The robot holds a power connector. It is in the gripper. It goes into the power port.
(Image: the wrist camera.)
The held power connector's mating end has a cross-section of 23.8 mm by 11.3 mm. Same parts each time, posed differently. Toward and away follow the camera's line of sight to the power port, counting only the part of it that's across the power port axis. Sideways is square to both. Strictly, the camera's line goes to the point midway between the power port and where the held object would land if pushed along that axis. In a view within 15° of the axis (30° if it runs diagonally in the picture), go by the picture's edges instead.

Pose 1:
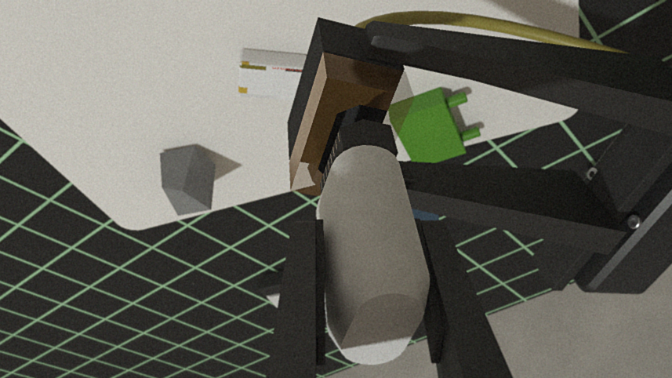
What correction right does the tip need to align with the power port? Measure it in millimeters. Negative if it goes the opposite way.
0.0
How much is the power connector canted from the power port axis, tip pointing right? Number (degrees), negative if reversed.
0
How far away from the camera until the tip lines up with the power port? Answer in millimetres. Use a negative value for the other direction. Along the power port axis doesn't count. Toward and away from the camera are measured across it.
0.0
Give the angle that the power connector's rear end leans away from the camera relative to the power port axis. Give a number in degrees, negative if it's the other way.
0
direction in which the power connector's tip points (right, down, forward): [-0.09, -0.66, 0.75]
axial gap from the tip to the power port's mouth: 5.8 mm

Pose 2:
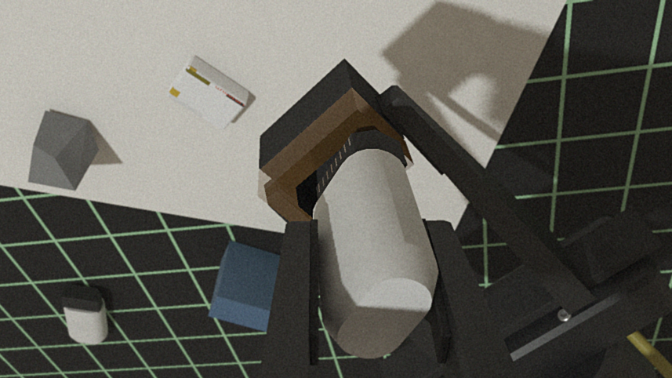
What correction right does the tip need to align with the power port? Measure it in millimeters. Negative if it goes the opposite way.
-4.8
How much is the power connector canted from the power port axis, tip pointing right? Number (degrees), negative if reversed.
0
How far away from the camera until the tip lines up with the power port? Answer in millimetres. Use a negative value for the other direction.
4.3
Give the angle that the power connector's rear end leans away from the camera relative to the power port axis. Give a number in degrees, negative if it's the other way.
0
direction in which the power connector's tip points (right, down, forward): [-0.08, -0.57, 0.82]
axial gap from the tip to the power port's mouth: 3.5 mm

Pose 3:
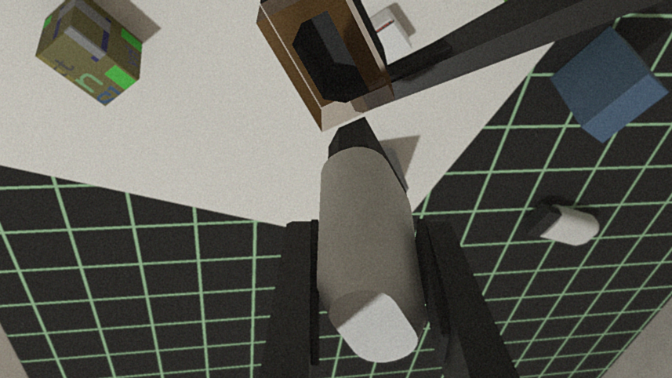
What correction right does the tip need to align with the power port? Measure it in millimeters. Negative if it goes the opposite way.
-6.8
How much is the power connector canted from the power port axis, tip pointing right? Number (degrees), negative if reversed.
2
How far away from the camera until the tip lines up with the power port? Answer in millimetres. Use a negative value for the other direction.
-17.5
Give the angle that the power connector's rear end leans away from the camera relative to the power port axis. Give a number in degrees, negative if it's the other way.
1
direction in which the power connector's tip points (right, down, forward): [0.00, -0.63, 0.78]
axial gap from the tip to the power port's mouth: 19.9 mm

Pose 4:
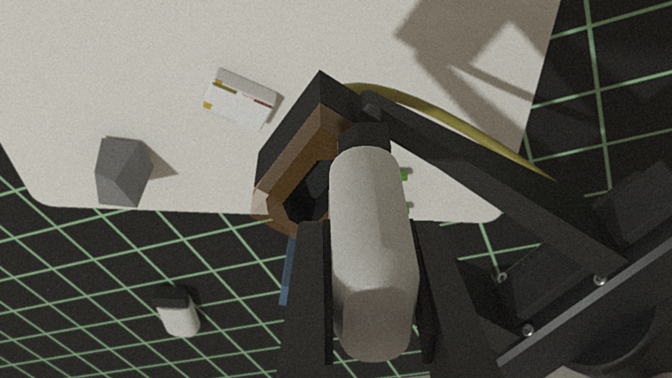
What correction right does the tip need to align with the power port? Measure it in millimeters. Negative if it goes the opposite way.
-11.3
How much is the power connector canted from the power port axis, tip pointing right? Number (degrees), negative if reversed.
0
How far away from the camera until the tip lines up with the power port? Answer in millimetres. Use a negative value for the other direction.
13.6
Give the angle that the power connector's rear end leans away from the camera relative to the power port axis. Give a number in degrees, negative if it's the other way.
0
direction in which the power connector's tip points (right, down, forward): [-0.03, -0.61, 0.79]
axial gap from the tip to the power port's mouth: 8.4 mm

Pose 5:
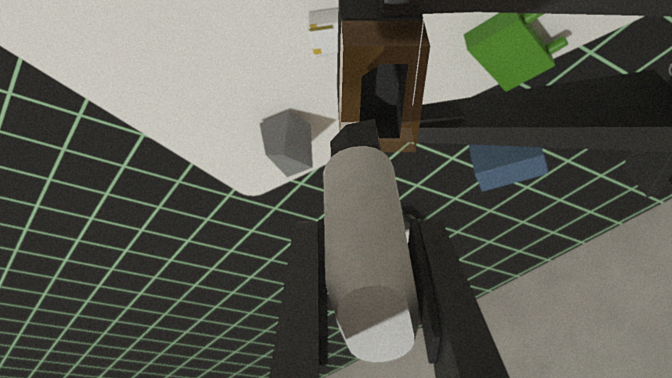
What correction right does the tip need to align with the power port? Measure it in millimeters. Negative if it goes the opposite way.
7.1
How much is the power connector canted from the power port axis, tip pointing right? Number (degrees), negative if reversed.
-1
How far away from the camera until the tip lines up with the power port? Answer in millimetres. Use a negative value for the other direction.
-1.0
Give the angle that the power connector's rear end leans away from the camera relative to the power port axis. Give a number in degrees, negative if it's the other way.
-8
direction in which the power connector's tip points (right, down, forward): [-0.03, -0.61, 0.79]
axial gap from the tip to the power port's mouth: 22.2 mm

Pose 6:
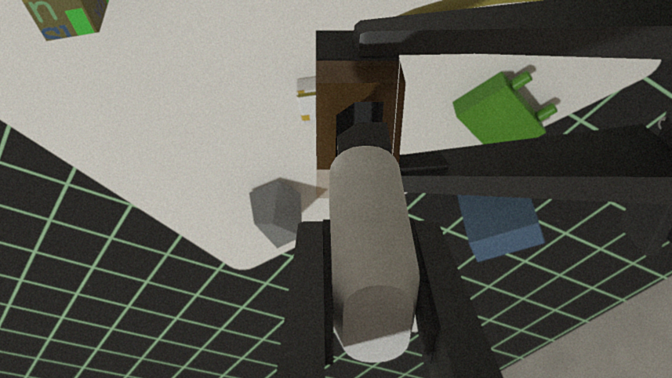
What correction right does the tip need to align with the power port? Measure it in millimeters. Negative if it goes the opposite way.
0.0
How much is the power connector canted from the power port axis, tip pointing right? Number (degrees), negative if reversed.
0
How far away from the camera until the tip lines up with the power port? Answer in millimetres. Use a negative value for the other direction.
0.0
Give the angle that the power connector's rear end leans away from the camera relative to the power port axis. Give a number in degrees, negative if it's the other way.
0
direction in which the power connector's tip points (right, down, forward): [-0.03, -0.61, 0.79]
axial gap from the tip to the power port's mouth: 9.5 mm

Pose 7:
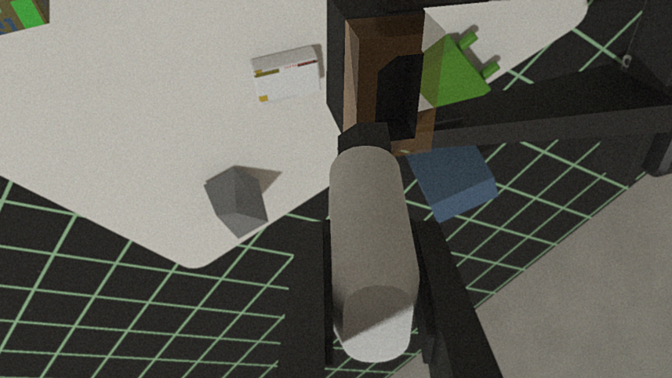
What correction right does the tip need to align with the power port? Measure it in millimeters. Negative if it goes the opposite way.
15.9
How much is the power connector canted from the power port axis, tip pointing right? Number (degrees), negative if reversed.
11
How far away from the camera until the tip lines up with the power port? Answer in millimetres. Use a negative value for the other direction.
-1.9
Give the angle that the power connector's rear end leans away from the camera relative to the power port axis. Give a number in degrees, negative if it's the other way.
-7
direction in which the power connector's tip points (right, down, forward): [-0.03, -0.61, 0.79]
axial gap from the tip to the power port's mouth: 12.7 mm

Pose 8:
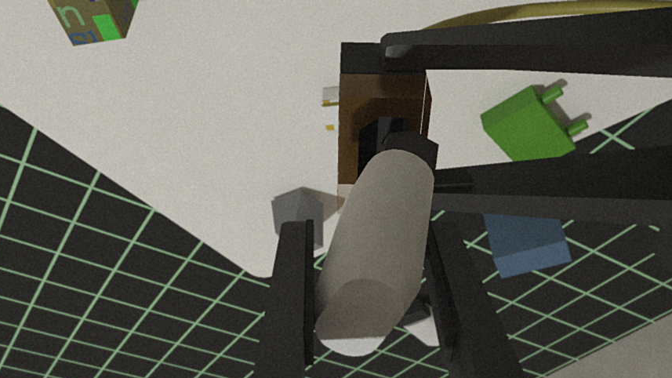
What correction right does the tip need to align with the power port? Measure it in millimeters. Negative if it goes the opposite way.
-2.7
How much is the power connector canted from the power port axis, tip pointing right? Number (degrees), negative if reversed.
10
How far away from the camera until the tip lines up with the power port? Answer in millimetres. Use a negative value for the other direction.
-0.7
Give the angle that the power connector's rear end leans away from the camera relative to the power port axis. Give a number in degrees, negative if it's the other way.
-3
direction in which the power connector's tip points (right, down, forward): [0.19, -0.57, 0.80]
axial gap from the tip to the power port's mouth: 3.5 mm
